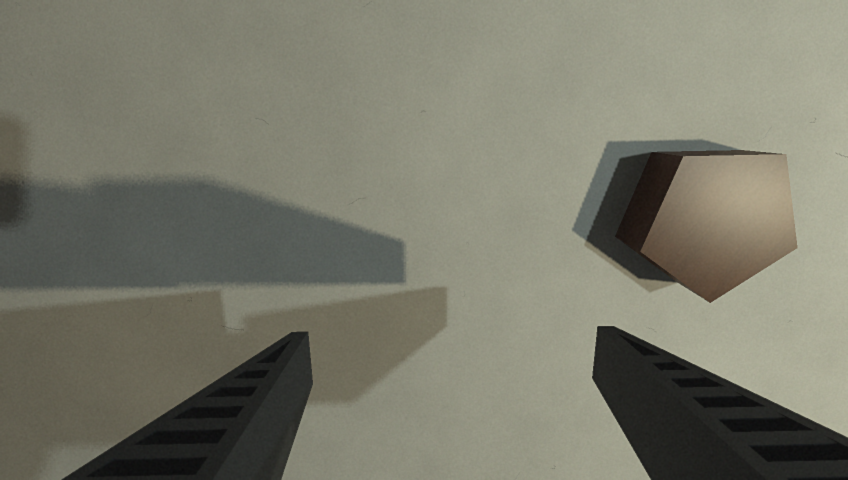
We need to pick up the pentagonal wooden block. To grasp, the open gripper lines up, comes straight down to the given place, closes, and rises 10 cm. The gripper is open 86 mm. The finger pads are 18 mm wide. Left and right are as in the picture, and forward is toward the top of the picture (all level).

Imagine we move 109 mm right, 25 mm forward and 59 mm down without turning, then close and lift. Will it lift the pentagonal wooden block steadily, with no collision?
Yes

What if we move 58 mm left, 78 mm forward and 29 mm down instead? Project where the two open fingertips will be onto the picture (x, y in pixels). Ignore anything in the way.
(132, 91) and (404, 88)

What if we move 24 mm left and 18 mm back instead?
(236, 409) and (512, 403)

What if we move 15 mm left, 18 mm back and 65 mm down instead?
(314, 318) and (502, 315)

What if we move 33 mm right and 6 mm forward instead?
(421, 338) and (706, 333)
